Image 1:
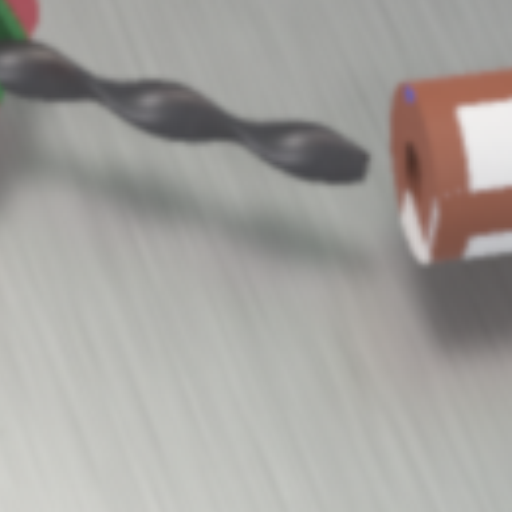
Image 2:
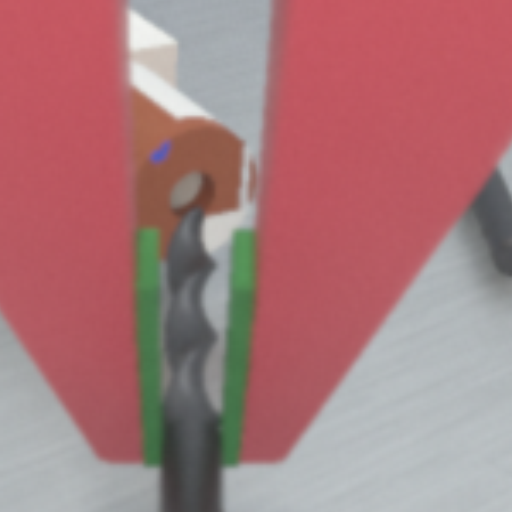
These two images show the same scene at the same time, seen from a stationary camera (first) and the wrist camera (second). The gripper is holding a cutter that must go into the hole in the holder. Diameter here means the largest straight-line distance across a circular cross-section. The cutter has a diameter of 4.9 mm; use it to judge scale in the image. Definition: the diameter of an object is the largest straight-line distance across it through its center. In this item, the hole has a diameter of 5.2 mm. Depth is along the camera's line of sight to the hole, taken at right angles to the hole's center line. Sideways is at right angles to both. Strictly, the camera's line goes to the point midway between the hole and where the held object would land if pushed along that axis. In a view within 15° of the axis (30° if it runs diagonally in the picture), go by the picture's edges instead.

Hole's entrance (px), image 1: (413, 172)
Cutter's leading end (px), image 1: (365, 168)
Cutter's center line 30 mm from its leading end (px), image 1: (18, 66)
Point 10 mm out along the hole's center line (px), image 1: (292, 189)
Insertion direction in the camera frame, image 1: [0.97, -0.14, 0.19]
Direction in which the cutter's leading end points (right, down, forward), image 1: [0.95, 0.29, -0.10]
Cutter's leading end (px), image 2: (191, 226)
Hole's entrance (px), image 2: (192, 195)
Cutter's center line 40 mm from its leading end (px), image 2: (191, 484)
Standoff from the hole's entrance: 3 mm
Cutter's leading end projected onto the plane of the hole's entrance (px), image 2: (174, 212)
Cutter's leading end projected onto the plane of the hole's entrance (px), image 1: (405, 162)
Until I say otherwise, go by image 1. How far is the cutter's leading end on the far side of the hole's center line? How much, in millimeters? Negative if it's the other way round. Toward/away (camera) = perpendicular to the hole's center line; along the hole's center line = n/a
+2
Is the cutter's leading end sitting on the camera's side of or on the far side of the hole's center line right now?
Far side
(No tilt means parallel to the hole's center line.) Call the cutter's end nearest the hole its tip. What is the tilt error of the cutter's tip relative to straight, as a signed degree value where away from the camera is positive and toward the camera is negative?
-19°
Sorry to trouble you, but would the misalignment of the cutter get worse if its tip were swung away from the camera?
No
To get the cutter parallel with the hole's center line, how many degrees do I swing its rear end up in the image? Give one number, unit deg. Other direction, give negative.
-24
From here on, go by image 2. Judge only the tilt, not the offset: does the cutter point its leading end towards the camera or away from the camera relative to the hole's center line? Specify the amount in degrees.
Away, 22°
